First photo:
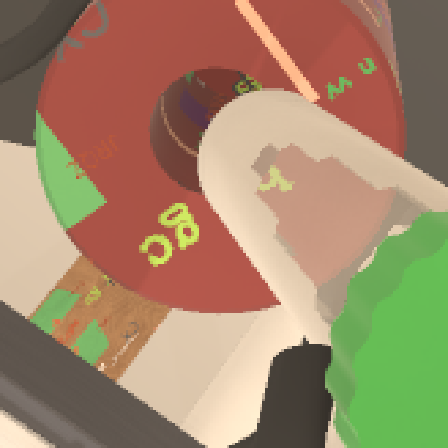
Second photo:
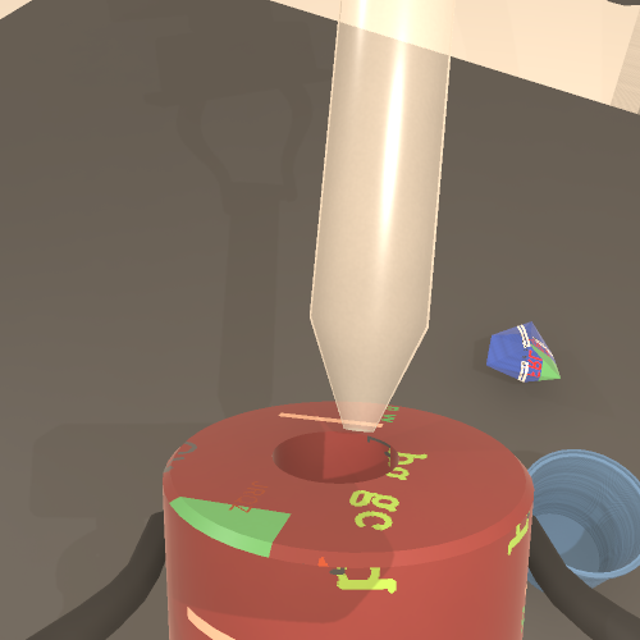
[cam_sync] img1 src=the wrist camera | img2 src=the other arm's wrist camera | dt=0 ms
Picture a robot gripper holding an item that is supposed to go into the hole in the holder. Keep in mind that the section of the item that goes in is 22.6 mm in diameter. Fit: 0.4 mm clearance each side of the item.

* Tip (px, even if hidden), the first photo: (246, 139)
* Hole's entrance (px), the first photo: (216, 132)
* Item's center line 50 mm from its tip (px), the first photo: (309, 198)
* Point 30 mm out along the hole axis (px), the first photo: (198, 195)
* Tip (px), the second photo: (358, 429)
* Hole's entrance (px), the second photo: (335, 455)
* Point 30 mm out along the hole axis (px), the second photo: (337, 294)
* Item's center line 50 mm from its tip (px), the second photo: (381, 170)
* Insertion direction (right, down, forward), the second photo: [0.00, 0.98, 0.20]
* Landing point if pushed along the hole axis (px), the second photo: (358, 448)
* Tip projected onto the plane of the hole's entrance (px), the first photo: (247, 132)

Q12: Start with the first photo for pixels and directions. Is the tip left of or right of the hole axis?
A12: Right

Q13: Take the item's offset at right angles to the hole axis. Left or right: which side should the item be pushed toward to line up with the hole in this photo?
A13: left

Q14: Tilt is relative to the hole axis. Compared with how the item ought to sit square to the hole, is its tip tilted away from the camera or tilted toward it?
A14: Away from the camera

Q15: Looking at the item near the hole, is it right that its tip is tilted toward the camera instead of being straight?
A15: No

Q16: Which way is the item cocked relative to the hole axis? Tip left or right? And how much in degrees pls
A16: Left, 11 degrees

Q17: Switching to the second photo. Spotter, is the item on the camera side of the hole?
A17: No

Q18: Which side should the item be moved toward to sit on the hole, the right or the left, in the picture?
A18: left
